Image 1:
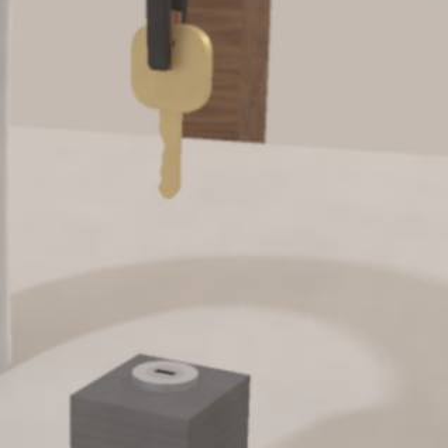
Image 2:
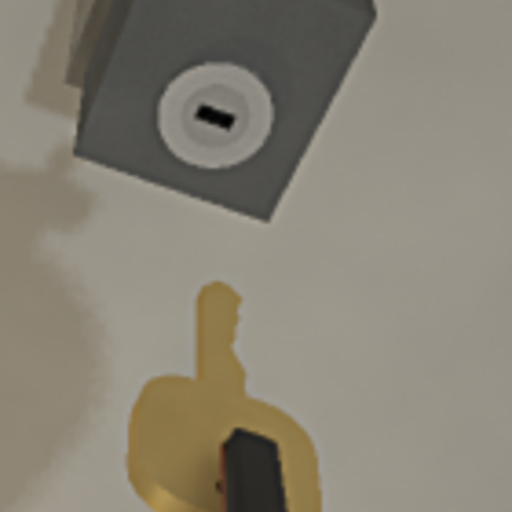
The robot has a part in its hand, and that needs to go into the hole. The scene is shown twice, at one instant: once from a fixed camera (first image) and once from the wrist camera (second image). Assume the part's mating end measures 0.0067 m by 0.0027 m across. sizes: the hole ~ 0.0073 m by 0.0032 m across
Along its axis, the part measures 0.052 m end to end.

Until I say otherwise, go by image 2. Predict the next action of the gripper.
It's lined up and straight, so slide it straight in.
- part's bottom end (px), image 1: [168, 197]
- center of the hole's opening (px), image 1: [165, 372]
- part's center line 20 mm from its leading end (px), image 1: [169, 132]
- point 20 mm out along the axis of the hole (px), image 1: [166, 312]
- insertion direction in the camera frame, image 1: [-0.03, 0.94, 0.35]
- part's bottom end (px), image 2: [219, 289]
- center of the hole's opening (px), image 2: [215, 116]
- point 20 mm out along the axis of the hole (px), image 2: [216, 170]
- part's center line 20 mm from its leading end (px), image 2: [221, 368]
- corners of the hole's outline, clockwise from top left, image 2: [200, 102], [236, 116], [229, 130], [193, 117]
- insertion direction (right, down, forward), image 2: [0.09, -0.65, 0.76]
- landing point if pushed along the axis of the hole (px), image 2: [215, 117]
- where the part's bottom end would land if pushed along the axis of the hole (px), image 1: [165, 372]
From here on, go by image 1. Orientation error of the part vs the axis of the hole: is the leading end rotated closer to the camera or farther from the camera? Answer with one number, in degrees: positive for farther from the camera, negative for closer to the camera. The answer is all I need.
0
